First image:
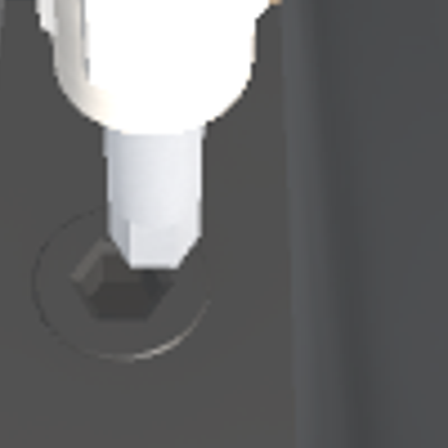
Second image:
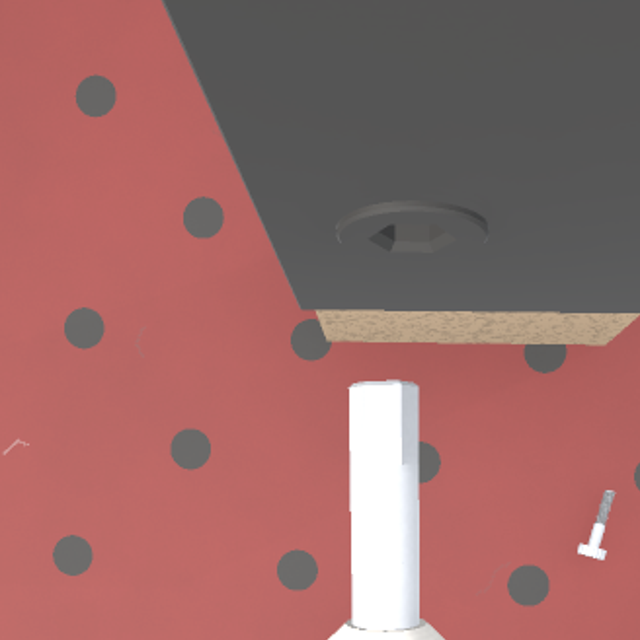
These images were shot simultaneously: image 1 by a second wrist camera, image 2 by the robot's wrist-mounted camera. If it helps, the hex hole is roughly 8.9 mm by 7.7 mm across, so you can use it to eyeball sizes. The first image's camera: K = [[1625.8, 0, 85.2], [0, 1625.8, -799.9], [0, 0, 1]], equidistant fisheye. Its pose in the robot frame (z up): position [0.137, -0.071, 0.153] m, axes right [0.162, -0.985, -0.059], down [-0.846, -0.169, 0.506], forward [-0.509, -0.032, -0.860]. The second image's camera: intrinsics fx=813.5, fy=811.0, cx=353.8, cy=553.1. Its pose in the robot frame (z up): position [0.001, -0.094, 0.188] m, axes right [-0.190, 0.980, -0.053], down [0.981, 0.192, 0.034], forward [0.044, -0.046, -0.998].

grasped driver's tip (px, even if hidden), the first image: [154, 237]
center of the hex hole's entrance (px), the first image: [121, 280]
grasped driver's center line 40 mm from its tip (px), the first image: [153, 8]
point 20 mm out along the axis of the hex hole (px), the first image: [124, 209]
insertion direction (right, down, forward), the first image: [0.00, 0.86, 0.51]
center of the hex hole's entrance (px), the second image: [412, 239]
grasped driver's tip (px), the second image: [383, 383]
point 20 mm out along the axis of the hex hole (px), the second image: [407, 399]
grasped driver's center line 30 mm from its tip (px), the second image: [385, 620]
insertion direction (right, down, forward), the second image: [0.03, -1.00, -0.04]
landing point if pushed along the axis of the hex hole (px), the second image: [387, 232]
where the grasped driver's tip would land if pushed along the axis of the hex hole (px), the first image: [149, 300]
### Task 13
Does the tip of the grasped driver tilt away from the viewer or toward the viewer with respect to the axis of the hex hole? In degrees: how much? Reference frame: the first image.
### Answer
toward, 5 deg
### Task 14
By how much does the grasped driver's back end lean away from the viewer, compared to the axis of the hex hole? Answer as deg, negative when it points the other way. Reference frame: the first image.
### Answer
5
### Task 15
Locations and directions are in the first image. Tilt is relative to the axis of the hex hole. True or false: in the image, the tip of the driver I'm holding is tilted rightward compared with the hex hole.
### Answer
True
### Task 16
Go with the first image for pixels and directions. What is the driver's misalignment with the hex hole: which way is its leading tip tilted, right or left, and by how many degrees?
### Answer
Right, 2 degrees
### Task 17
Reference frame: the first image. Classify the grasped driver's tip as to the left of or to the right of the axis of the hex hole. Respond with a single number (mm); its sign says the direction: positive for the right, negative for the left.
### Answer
3.1
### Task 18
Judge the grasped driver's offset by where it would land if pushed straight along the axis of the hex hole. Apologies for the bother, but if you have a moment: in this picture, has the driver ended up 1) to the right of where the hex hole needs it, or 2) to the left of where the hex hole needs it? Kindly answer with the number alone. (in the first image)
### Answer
1
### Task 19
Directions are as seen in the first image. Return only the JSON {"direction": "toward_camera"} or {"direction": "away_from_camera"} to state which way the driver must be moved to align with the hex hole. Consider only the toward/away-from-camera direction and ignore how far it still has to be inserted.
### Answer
{"direction": "away_from_camera"}
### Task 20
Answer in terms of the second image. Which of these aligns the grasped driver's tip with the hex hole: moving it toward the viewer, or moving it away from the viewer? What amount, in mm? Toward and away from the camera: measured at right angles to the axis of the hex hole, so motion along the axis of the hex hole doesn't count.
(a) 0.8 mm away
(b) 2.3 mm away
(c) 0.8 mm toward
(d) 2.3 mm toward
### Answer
b
